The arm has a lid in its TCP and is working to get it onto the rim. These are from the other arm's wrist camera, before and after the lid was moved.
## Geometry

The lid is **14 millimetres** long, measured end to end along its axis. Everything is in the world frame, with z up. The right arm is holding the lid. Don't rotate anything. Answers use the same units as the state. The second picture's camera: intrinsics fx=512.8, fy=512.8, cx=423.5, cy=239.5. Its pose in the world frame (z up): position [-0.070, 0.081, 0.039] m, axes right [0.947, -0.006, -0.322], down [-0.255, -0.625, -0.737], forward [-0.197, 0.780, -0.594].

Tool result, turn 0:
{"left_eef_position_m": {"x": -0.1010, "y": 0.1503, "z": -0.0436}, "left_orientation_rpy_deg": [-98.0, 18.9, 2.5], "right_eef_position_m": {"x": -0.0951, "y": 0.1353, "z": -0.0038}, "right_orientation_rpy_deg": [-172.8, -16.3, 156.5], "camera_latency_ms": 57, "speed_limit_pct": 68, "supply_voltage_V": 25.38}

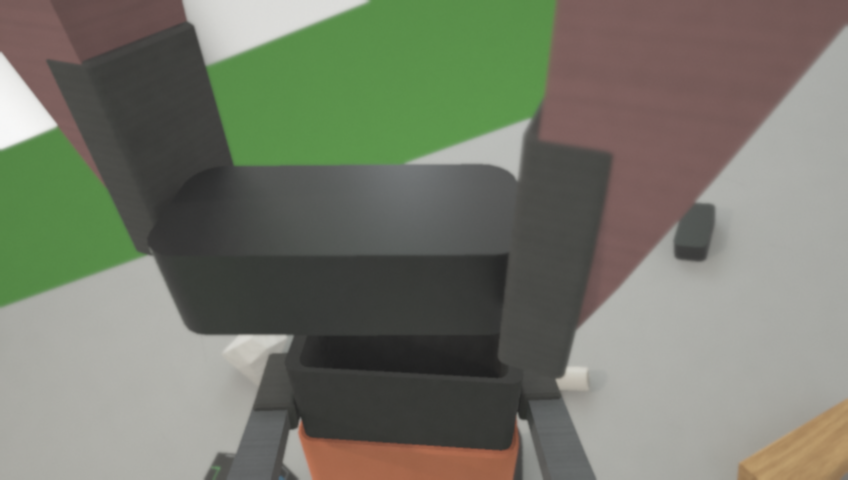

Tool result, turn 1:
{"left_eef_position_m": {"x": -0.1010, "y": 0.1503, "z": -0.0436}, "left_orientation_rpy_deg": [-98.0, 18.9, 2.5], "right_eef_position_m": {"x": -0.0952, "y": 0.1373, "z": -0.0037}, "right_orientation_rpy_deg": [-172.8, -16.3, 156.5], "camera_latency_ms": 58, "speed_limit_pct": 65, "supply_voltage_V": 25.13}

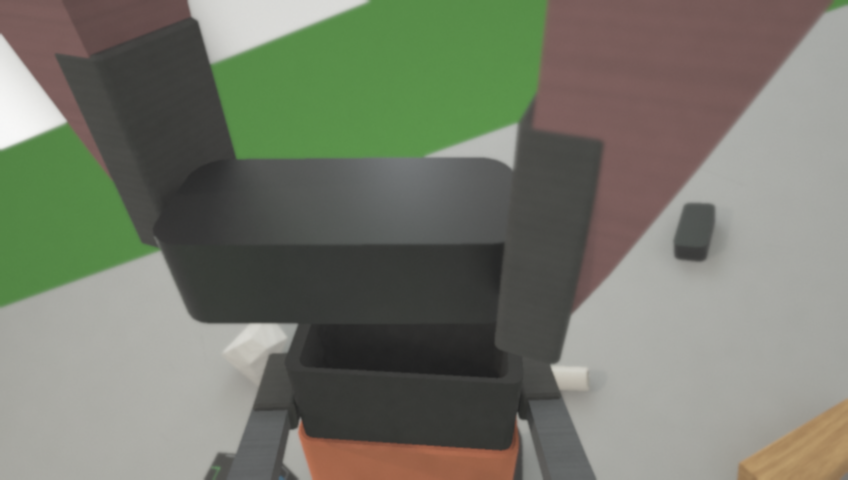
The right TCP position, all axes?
{"x": -0.0952, "y": 0.1373, "z": -0.0037}

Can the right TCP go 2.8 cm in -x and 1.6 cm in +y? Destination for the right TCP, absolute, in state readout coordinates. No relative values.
{"x": -0.1232, "y": 0.1533, "z": -0.0037}

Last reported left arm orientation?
[-98.0, 18.9, 2.5]
